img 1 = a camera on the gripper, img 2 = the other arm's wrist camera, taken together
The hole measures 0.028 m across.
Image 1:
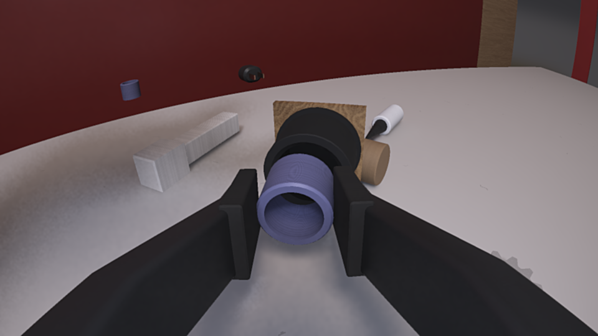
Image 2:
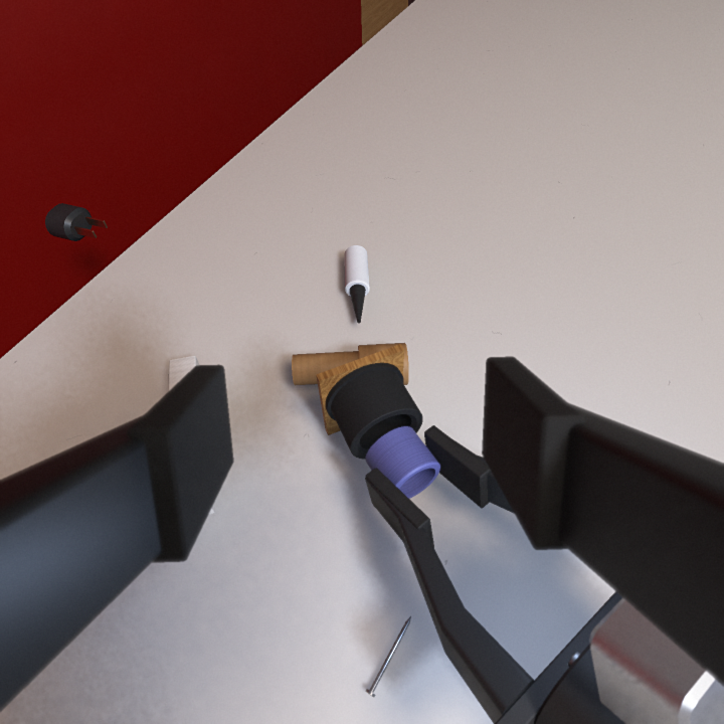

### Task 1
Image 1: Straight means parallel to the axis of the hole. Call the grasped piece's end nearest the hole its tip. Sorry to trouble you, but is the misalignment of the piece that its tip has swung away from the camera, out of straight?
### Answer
Yes
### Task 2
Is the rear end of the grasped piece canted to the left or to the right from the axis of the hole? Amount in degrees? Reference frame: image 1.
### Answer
6 degrees right
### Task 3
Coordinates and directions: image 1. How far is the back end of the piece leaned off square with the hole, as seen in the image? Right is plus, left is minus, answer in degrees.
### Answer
6°
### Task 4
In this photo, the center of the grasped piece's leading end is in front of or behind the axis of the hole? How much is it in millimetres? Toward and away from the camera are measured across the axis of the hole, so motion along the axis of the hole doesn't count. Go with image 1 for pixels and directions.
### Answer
1 mm behind
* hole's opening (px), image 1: (307, 176)
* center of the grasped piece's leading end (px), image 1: (300, 184)
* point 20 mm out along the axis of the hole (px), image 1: (296, 204)
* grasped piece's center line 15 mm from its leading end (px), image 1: (296, 205)
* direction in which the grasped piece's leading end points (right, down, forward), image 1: [0.11, -0.47, 0.87]
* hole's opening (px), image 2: (387, 435)
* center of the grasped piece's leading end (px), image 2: (390, 446)
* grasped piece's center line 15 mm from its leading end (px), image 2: (407, 470)
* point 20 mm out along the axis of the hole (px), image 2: (406, 469)
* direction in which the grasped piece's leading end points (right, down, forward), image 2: [-0.50, -0.66, 0.56]
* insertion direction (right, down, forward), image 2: [-0.40, -0.71, 0.58]
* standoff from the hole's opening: 6 mm
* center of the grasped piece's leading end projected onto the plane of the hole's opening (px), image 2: (385, 436)
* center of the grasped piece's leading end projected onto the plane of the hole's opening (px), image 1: (303, 176)
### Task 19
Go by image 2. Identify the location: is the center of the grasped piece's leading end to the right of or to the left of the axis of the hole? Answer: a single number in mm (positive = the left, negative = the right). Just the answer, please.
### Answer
1
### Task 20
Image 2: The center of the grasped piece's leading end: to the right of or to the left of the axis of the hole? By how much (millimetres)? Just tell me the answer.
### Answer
1 mm left
